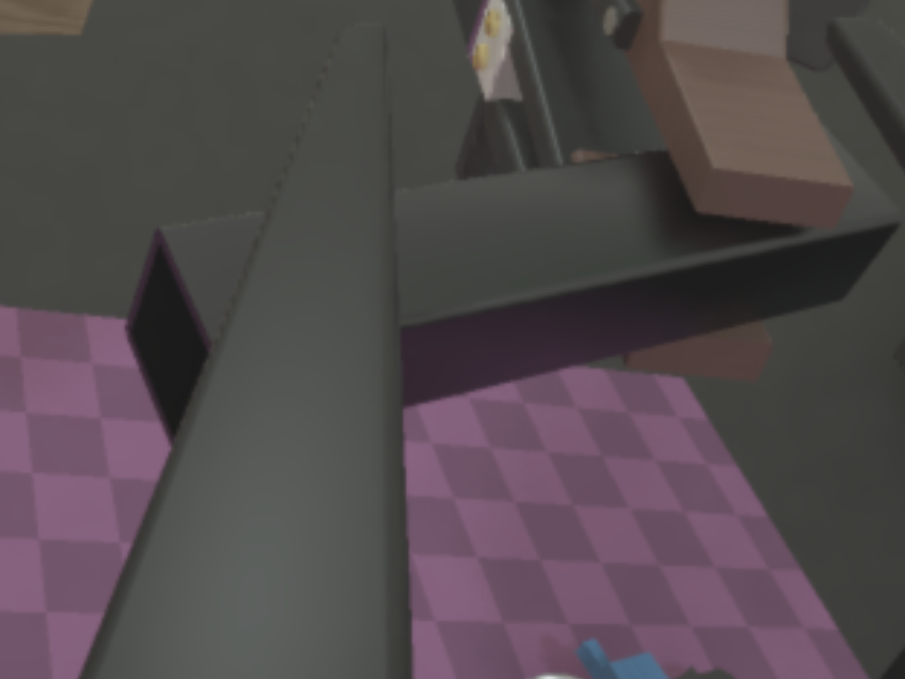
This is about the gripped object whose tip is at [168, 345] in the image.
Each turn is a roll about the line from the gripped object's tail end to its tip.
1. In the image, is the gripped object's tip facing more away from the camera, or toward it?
toward

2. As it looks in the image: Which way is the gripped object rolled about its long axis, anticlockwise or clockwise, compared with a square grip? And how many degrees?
clockwise, 8°

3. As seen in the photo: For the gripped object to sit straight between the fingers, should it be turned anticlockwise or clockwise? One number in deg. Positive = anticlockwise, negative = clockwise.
8
